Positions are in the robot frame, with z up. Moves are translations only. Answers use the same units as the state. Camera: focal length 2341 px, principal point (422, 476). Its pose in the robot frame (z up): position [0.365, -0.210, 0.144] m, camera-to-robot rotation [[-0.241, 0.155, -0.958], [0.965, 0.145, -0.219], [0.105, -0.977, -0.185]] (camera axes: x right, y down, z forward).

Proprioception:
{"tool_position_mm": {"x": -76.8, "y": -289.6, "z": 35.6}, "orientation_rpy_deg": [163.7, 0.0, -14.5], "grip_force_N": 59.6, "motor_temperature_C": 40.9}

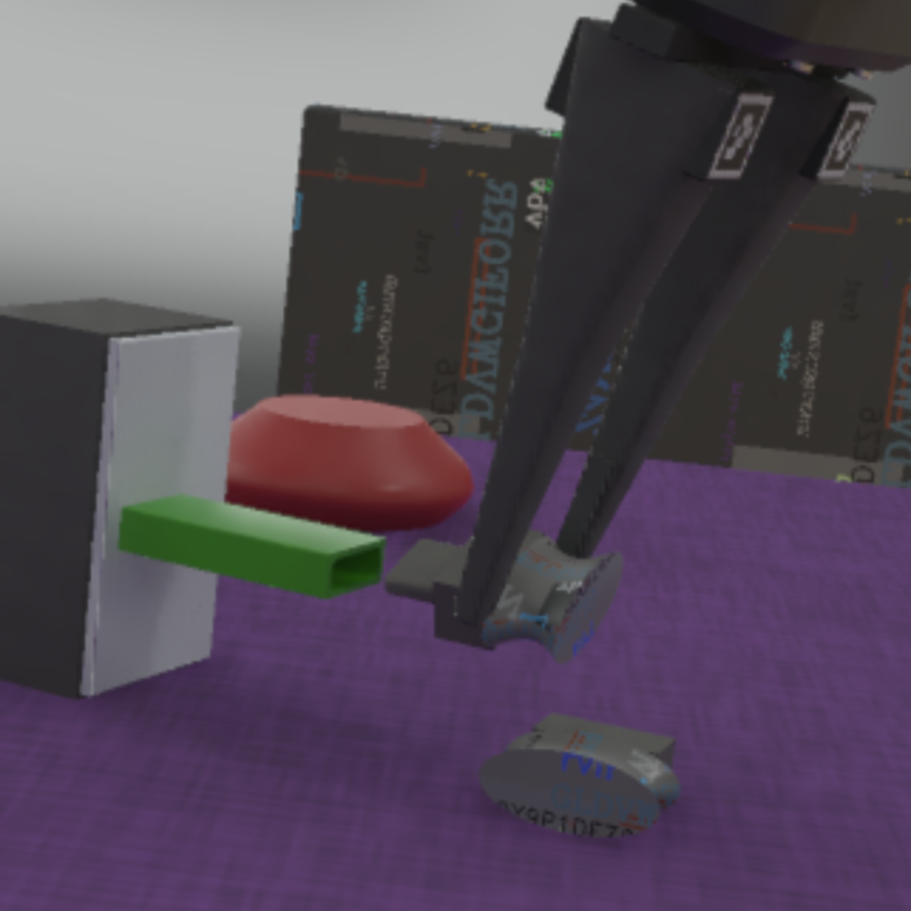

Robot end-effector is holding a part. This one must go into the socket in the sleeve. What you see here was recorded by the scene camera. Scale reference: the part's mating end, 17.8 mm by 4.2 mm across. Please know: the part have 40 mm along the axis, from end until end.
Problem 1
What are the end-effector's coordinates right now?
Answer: {"x": -76.8, "y": -289.6, "z": 35.6}
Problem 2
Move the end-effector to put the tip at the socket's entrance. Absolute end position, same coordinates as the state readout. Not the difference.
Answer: {"x": -79.3, "y": -300.0, "z": 32.8}
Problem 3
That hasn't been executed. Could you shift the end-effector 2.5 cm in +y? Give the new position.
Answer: {"x": -76.8, "y": -264.6, "z": 35.6}
